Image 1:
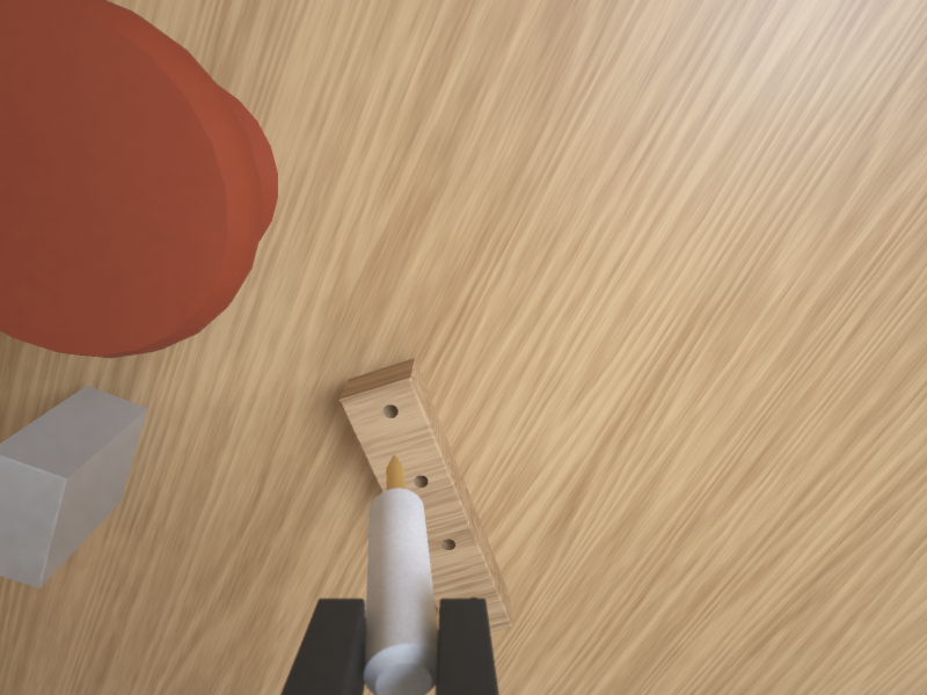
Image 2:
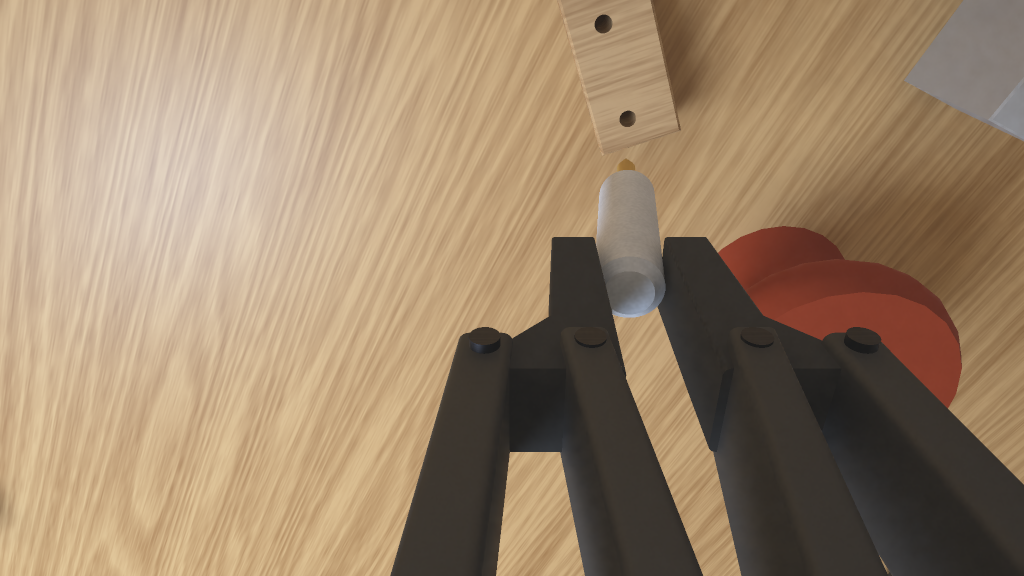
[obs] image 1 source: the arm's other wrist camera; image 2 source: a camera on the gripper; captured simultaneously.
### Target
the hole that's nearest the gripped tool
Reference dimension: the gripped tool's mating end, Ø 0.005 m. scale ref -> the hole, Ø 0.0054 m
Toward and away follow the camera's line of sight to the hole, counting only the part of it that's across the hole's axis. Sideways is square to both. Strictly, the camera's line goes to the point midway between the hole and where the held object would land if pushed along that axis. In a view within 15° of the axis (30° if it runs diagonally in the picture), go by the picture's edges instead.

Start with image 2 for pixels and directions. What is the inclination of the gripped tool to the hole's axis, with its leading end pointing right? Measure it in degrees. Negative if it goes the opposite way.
7
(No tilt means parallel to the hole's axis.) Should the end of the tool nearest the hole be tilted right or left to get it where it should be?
left
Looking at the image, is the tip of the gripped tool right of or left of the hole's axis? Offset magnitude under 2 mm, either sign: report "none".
left
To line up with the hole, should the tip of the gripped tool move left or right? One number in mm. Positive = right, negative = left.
6
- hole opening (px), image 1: [390, 411]
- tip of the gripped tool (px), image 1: [394, 455]
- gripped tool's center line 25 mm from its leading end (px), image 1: [396, 508]
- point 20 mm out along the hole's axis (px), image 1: [382, 441]
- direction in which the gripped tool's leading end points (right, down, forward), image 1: [-0.14, -0.35, 0.93]
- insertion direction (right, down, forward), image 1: [0.00, -0.36, 0.93]
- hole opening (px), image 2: [627, 118]
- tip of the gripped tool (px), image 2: [625, 159]
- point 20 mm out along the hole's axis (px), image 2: [637, 138]
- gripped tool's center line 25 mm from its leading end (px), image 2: [626, 194]
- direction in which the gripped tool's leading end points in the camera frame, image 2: [0.14, -0.50, 0.85]
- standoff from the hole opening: 32 mm
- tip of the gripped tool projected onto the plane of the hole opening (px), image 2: [611, 125]
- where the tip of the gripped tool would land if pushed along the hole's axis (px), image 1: [405, 405]
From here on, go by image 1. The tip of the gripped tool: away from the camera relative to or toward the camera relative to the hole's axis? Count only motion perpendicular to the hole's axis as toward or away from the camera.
toward
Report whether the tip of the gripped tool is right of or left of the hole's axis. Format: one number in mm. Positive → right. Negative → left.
4
